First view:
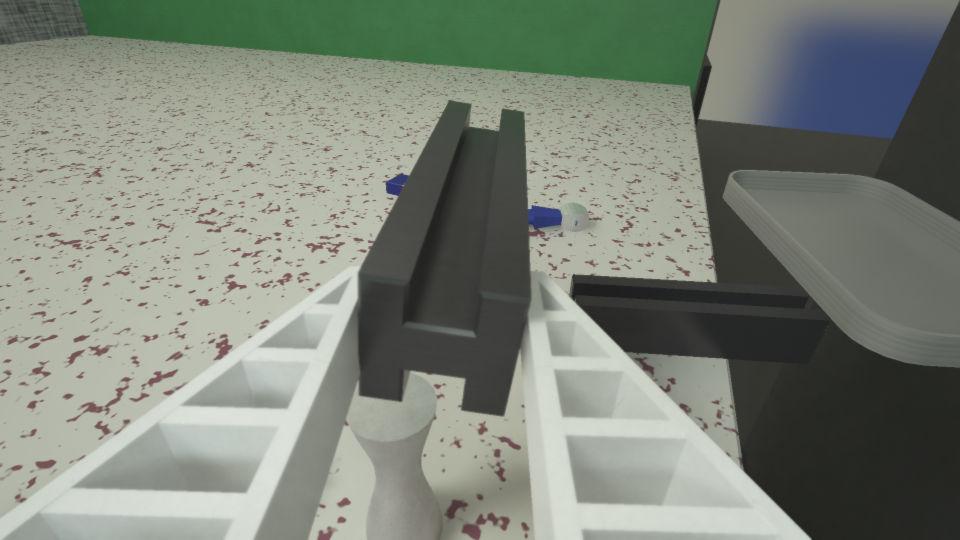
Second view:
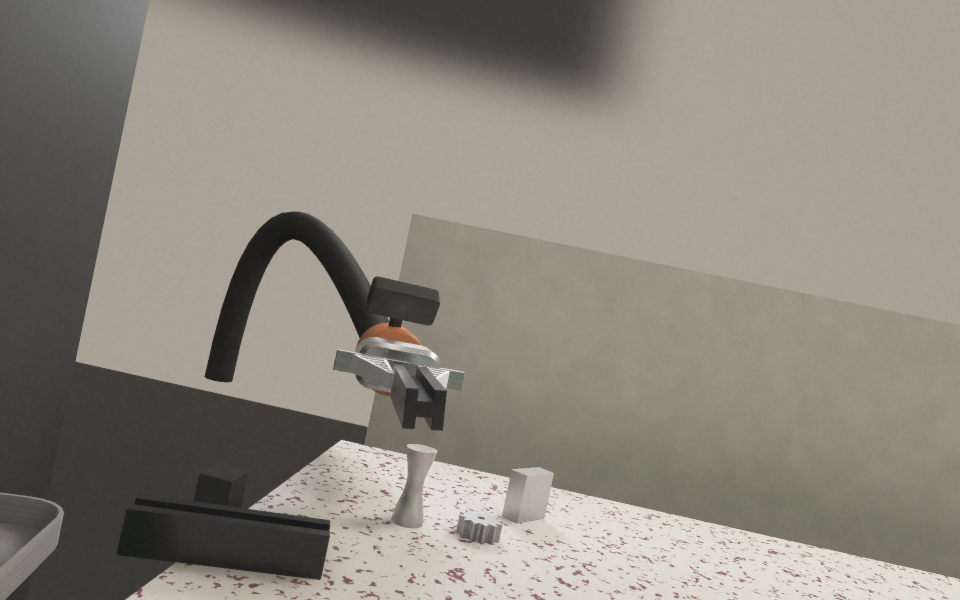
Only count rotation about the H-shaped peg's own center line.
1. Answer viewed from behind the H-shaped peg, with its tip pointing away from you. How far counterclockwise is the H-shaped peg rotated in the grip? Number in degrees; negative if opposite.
-6
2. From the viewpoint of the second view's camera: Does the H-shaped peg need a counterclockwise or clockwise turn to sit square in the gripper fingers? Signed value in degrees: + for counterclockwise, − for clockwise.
-6
